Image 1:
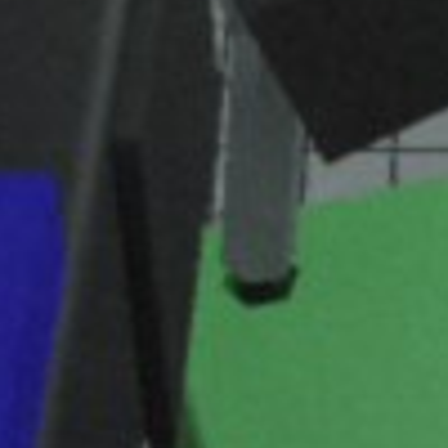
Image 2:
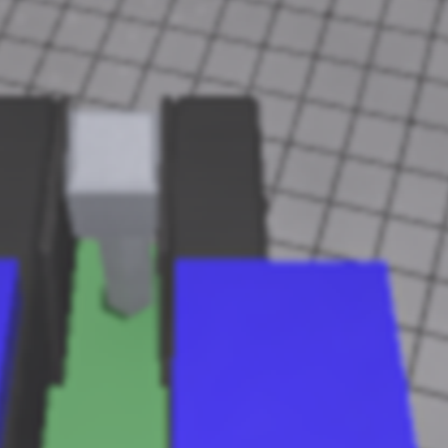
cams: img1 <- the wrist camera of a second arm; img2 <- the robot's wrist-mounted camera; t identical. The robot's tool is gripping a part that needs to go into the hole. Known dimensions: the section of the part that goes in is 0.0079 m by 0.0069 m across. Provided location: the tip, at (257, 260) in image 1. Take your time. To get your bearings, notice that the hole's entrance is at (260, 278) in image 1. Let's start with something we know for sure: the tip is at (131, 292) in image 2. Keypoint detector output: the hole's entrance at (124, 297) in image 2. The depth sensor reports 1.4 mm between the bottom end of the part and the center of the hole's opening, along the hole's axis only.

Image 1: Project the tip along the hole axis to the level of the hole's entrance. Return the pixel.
(258, 269)
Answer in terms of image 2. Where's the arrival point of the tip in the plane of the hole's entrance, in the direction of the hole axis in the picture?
(132, 297)
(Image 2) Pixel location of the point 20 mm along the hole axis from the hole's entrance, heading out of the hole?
(109, 234)
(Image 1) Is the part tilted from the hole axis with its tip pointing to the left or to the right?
Left
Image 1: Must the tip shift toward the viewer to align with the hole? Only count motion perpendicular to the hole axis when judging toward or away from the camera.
Yes
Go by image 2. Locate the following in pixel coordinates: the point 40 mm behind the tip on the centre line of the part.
(117, 182)
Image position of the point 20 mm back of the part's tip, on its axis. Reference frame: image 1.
(267, 113)
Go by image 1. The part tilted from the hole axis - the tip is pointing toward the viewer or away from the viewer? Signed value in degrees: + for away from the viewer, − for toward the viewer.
-5
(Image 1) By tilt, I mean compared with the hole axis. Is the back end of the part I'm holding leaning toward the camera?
No.
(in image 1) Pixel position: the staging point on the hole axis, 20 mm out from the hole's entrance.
(252, 144)
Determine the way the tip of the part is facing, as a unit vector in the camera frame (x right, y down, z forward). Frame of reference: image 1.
[-0.11, 0.79, 0.60]
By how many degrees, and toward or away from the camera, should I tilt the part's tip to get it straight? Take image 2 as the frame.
7 degrees, toward the camera.
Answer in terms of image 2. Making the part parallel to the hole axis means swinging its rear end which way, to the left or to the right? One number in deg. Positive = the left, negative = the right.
2
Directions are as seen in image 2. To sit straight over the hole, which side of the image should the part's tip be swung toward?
Right
